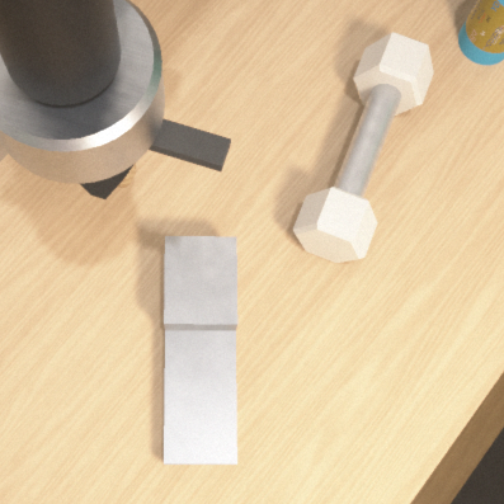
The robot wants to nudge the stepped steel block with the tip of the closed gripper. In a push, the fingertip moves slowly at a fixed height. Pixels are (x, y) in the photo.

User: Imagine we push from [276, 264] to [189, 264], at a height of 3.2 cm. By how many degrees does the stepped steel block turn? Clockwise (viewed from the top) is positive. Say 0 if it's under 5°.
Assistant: -24
